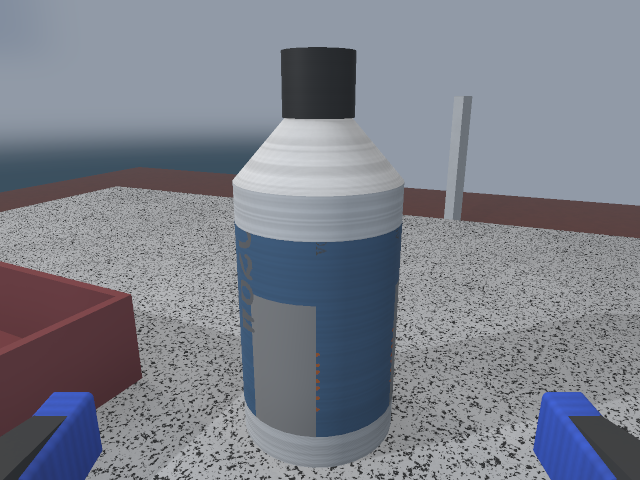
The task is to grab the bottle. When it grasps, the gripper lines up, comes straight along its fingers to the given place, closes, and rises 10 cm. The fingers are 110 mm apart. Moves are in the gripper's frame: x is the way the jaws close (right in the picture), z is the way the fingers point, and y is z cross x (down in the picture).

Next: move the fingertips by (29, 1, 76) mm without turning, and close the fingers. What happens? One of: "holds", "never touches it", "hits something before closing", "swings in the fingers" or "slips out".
hits something before closing
